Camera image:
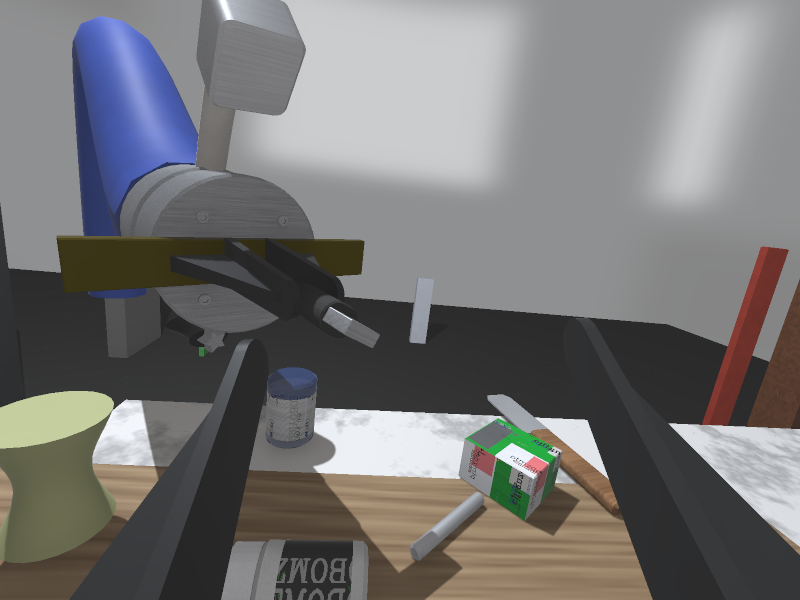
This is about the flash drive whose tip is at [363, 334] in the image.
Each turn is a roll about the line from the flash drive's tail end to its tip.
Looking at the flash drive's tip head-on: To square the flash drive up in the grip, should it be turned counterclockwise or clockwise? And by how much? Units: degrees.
31° counterclockwise

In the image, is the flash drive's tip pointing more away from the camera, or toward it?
Toward

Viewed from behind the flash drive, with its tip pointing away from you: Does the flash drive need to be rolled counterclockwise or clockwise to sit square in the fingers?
Clockwise

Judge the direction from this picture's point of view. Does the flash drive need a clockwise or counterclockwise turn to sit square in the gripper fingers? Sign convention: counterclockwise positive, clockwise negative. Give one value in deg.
31
